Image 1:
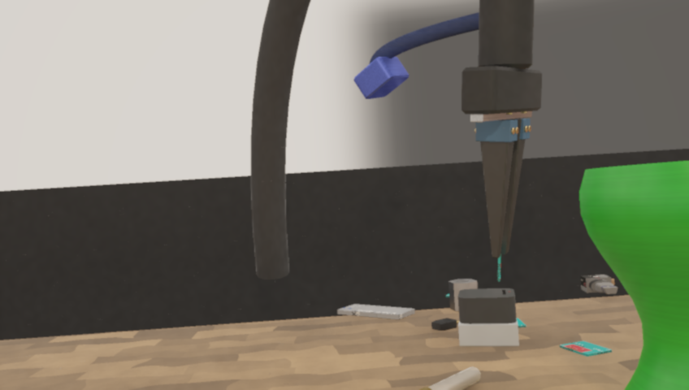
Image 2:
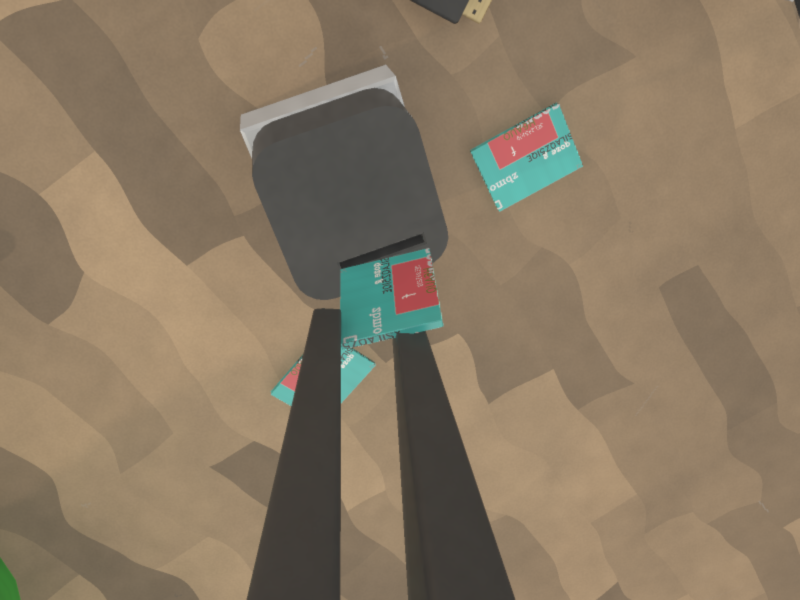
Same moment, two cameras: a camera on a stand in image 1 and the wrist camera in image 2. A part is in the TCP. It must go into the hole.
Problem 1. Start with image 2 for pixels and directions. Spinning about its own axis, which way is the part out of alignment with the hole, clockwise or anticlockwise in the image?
It's out clockwise.
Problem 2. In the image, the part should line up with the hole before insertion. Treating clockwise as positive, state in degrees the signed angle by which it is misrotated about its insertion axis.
+2°
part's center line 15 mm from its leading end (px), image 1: [499, 261]
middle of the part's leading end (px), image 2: [385, 261]
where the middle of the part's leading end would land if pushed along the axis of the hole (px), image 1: [500, 292]
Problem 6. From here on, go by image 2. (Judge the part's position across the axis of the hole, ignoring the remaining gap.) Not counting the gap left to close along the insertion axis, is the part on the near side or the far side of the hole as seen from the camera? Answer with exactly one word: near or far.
near
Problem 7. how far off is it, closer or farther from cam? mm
closer, 3.4 mm
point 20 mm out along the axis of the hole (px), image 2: [394, 284]
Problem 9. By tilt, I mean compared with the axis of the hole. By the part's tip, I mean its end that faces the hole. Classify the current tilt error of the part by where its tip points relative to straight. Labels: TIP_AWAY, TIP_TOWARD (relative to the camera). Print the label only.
TIP_TOWARD
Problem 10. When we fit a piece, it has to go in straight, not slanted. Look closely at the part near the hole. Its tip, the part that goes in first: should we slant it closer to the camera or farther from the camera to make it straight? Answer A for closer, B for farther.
B
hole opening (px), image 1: [504, 292]
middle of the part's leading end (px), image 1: [499, 277]
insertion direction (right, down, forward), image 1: [0.06, 1.00, 0.00]
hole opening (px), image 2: [382, 253]
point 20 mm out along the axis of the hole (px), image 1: [502, 269]
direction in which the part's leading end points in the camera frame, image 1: [0.02, 0.99, 0.16]
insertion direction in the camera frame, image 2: [-0.17, -0.46, 0.87]
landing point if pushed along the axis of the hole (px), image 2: [378, 242]
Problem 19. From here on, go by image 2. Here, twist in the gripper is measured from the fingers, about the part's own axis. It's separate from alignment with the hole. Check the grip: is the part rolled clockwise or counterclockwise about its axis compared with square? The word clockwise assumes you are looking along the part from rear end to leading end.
counterclockwise
